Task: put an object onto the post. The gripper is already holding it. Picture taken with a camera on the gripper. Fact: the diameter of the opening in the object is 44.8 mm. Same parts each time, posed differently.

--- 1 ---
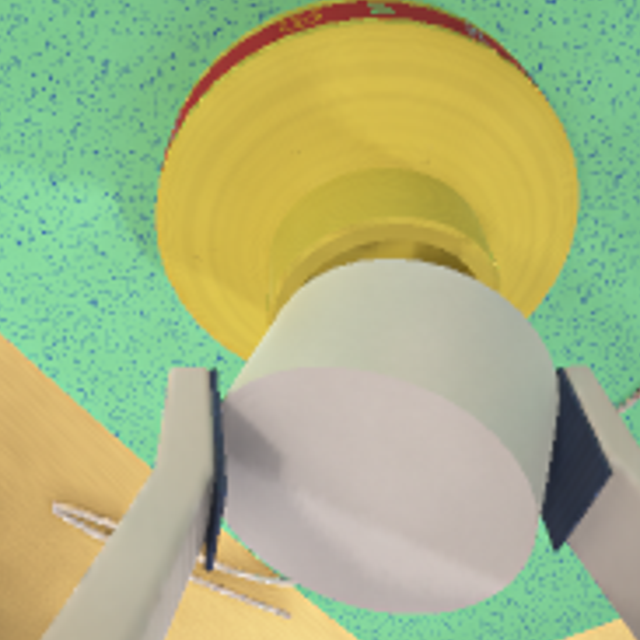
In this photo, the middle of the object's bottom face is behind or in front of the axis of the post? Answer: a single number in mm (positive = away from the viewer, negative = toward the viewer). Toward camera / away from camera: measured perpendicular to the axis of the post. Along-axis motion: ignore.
-3.6
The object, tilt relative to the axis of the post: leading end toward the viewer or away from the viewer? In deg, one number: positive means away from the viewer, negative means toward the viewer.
9
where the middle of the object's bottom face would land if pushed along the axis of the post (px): [394, 305]

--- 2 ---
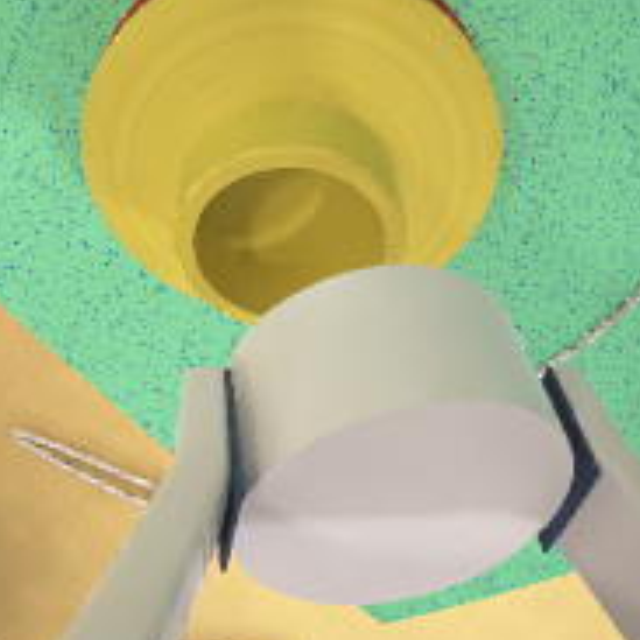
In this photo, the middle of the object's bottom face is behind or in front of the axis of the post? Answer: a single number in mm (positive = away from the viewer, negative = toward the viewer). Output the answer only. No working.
2.7
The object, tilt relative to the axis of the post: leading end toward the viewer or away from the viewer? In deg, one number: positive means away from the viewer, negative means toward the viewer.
2
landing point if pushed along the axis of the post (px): [362, 258]
